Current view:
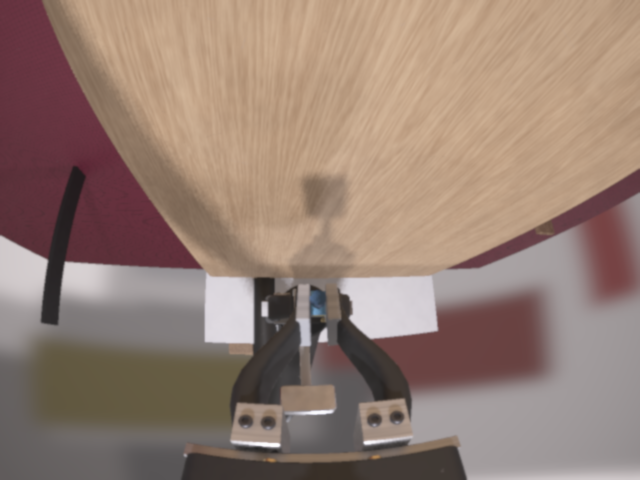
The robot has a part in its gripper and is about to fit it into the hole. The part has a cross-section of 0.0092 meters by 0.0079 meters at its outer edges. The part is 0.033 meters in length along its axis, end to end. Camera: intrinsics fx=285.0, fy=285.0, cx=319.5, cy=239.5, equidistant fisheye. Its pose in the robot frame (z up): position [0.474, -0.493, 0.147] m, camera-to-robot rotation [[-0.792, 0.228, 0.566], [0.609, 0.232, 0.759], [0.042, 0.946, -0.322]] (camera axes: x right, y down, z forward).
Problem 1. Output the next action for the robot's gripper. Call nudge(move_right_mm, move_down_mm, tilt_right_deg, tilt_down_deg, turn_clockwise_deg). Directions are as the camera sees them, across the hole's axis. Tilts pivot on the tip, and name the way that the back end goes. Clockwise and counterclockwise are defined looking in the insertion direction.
nudge(0.0, -0.1, 6, 0, 0)
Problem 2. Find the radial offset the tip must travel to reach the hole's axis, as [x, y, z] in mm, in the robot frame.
[0.0, 0.0, -0.1]
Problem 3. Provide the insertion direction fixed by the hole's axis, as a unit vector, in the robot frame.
[0.68, 0.73, -0.05]
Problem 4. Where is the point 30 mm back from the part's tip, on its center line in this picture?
(319,298)
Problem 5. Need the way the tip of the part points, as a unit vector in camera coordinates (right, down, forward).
[0.00, 0.28, 0.96]
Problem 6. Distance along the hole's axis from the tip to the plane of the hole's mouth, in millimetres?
Can't tell exactly from nearly end-on: probably 5 to 26 mm. A look from the side would help.
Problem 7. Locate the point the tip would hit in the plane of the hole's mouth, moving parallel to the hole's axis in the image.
(317,302)
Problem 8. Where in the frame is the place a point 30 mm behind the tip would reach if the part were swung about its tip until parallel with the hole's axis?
(324,298)
